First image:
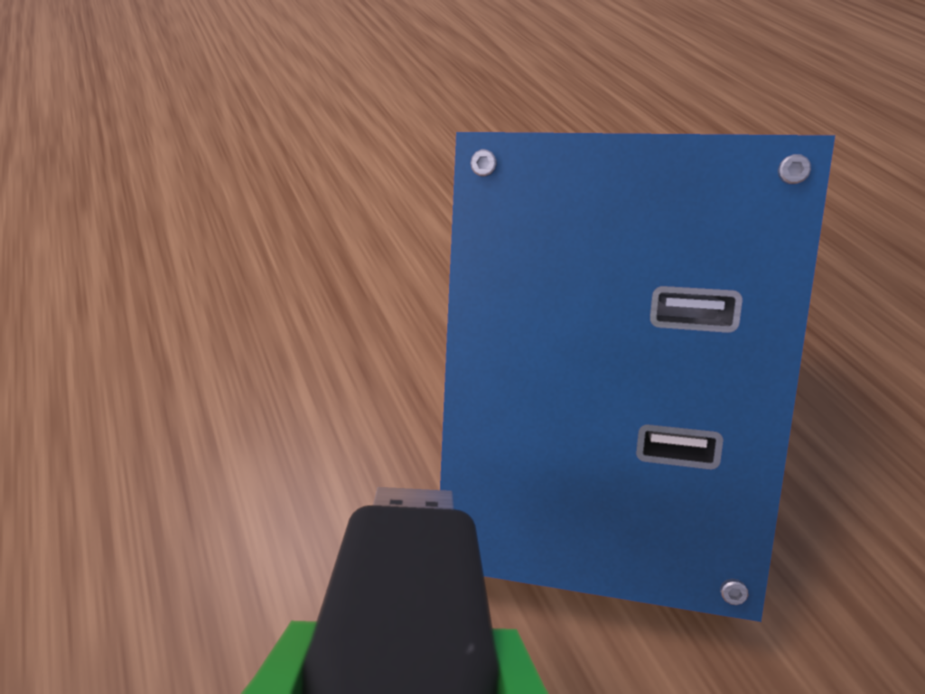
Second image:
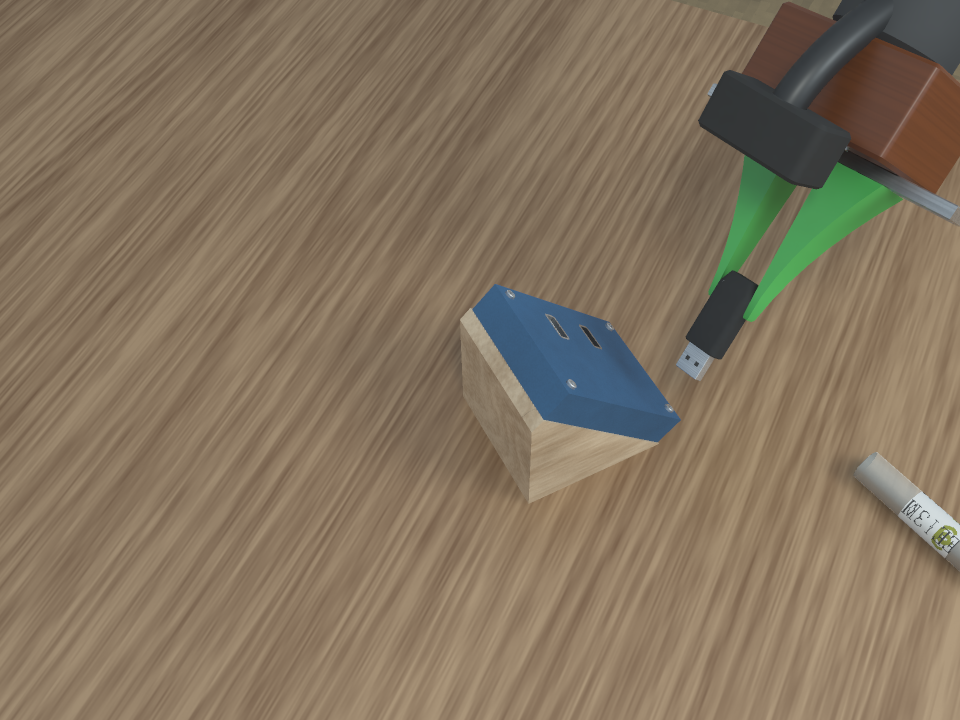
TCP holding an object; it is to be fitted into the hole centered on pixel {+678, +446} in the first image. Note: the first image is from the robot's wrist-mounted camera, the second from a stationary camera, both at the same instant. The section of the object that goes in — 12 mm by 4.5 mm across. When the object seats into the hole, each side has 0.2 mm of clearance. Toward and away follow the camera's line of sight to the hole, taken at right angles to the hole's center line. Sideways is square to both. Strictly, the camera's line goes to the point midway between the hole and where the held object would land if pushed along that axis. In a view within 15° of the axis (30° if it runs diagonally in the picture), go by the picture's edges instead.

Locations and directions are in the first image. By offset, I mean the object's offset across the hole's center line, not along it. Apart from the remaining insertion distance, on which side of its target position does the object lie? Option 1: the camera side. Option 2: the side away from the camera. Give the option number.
2
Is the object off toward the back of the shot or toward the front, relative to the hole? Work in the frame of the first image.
Toward the back
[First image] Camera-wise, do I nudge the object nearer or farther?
nearer
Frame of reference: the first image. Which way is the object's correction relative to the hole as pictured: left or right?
Right
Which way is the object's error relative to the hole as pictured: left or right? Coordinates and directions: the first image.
Left
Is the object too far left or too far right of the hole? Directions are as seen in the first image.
left
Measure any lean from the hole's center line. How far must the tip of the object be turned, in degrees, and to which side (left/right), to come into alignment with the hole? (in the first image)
15 degrees, right
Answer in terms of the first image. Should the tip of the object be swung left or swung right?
It should be swung right.
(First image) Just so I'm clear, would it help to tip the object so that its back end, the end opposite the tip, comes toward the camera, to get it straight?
No
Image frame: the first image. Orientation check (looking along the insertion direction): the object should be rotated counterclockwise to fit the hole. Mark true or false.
True
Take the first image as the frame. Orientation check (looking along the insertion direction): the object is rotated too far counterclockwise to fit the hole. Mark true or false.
False
